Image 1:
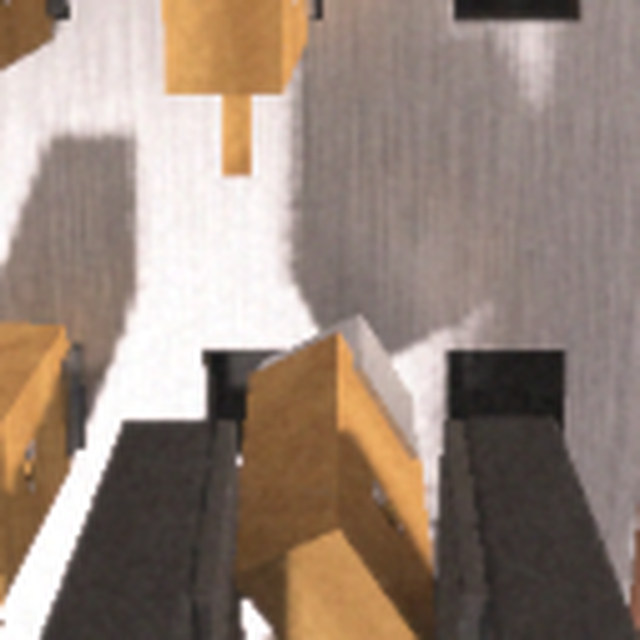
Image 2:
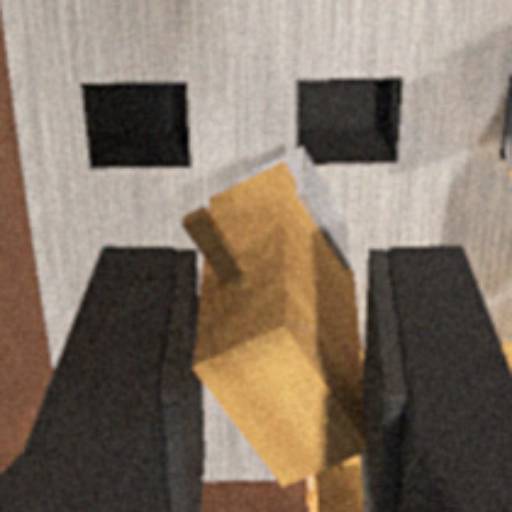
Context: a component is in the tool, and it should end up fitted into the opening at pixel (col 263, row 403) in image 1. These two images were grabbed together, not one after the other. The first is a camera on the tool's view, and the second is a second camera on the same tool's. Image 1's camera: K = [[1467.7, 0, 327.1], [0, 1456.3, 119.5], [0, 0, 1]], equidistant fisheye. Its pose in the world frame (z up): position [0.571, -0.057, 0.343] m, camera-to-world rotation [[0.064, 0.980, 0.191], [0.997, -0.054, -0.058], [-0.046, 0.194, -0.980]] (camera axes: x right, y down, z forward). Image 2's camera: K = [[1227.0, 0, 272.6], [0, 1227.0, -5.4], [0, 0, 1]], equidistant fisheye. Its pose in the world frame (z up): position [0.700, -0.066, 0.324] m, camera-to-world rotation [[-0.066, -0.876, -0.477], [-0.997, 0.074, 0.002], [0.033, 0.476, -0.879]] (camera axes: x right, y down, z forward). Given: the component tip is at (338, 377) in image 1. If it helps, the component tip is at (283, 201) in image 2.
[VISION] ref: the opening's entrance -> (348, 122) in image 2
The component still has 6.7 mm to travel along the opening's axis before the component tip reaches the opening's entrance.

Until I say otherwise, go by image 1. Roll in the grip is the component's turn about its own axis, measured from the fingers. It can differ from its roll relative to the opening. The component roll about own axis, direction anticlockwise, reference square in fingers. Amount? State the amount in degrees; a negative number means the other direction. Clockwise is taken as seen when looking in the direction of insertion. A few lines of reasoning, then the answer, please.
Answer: Across its leading end, its midline runs from (291, 399) to (385, 355)
Square in the fingers, that would run from (284, 377) to (391, 377)
So it's rolled about 29° anticlockwise
Answer: +29
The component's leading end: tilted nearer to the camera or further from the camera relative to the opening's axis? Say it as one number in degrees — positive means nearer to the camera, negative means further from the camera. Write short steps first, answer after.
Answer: Leading end at (338, 377)
30 mm back along its center line: (337, 581)
If it were straight, that would be at (321, 529)
The difference has a component of 51.3 px further from the camera
At about 12.11 px/mm, that's 51.3 / 12.11 = 4.2 mm
Its back end leans asin(4.2 / 30) = 8° that way, so its leading end points nearer to the camera
Answer: +8
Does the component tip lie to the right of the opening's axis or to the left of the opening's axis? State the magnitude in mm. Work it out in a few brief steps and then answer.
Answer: Leading end at (338, 377), opening at (263, 403)
Gap along the axis ≈ 6.7 mm
Pushed straight in, it lands at (340, 351)
Its miss has a component of 67.6 px to the right
Scale that way ≈ 10.57 px/mm
Offset = 67.6 / 10.57 = 6.4 mm
Answer: Right, 6.4 mm
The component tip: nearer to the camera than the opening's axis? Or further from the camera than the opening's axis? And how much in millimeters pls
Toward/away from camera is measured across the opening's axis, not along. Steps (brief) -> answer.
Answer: Image 1: leading end at (338, 377), opening at (263, 403)
Image 2: leading end at (283, 201), opening at (348, 122)
Let g be the gap along the axis, d the offset away from image 1's camera, and s the offset to the right in image 1
s ≈ 6.4 mm
In image 1 it looks -3.8 mm out along the axis: 0.39 g + 0.92 d - 0.05 s = -3.8
In image 2 it looks 7.3 mm out along the axis: 0.57 g - 0.78 d - 0.26 s = 7.3
Solving: g = 6.7 mm, d = -6.6 mm
Answer: Nearer, 6.6 mm
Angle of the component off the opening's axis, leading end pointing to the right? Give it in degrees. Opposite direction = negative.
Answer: -4
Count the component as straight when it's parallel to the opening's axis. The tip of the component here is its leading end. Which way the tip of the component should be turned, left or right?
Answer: It should be turned to the right.
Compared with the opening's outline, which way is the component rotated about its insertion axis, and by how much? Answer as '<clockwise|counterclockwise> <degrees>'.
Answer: counterclockwise 29
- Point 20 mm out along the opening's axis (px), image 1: (242, 493)
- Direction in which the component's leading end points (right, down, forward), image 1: [0.01, -0.34, 0.94]
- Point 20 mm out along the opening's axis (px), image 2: (366, 239)
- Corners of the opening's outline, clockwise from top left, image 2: (296, 79), (403, 76), (397, 163), (295, 165)
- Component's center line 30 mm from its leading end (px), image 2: (283, 371)
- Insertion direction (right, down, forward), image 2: [-0.03, -0.48, 0.88]
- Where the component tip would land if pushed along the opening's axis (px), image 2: (280, 164)
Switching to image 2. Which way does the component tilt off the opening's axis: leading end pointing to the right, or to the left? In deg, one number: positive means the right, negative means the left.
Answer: +1
